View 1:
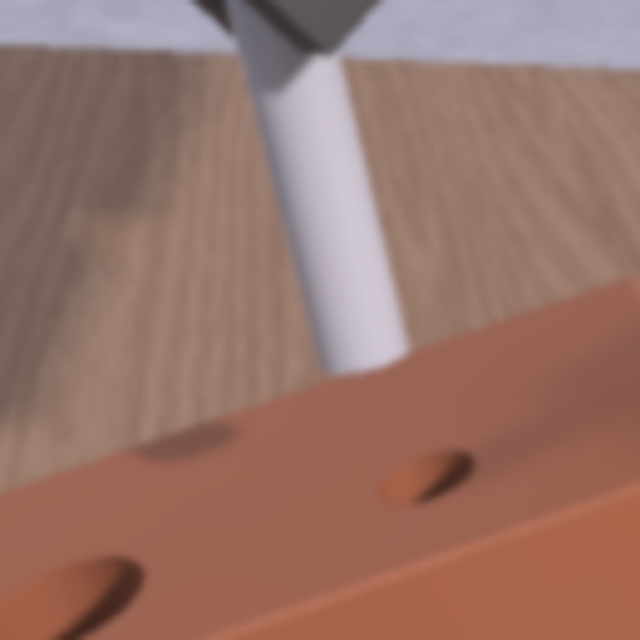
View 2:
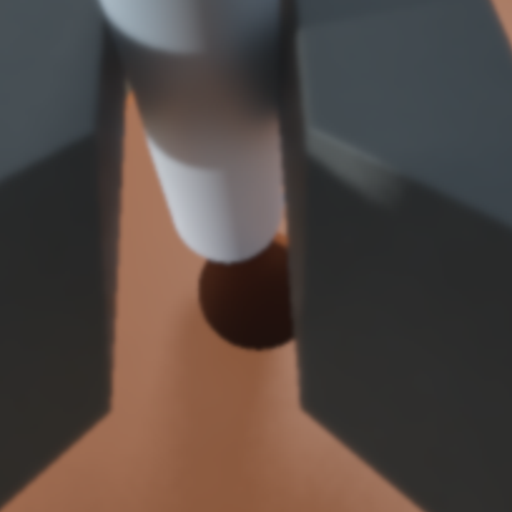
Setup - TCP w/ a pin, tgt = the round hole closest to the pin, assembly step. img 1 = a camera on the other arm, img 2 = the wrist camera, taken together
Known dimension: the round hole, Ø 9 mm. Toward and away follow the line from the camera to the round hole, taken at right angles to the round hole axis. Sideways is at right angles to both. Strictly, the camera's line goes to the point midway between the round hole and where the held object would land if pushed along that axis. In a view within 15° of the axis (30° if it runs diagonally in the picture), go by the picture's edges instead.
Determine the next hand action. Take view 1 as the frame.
Tilt the pin's tail end 8 degrees to the left and 4 degrees nearer to the camera, pivoting on its tip. Shift the pin 1.0 mm to the right and 1.7 mm further from the camera. Then push it straight in.
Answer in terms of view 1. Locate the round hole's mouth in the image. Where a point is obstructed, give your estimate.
[426, 477]
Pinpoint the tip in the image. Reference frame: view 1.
[363, 356]
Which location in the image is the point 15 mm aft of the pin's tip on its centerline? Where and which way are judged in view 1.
[320, 183]
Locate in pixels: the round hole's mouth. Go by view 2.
[258, 288]
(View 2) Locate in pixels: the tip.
[227, 205]
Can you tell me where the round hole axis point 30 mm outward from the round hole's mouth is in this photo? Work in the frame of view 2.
[231, 121]
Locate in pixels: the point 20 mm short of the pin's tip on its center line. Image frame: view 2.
[214, 130]
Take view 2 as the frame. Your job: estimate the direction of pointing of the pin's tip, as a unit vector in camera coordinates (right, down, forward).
[0.05, 0.41, 0.91]
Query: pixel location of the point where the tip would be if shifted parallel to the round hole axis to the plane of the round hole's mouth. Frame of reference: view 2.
[240, 271]
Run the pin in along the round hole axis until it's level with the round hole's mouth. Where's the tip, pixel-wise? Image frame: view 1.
[419, 489]
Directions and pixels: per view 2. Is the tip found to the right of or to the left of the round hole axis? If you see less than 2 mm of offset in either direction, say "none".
none
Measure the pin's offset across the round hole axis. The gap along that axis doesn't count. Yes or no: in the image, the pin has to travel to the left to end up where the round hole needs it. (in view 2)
No
